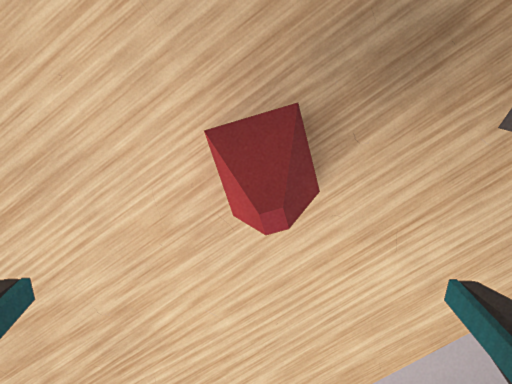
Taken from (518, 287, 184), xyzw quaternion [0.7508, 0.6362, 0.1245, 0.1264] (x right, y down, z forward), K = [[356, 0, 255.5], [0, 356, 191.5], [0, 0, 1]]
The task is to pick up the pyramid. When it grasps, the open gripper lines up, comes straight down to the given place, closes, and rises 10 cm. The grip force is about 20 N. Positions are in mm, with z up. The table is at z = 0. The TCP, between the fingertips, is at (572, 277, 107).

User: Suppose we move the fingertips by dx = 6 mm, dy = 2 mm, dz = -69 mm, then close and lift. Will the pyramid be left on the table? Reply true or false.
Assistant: false

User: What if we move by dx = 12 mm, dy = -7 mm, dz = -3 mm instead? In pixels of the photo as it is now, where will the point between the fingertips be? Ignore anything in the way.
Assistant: (226, 321)

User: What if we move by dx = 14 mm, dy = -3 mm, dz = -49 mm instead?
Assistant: (242, 244)
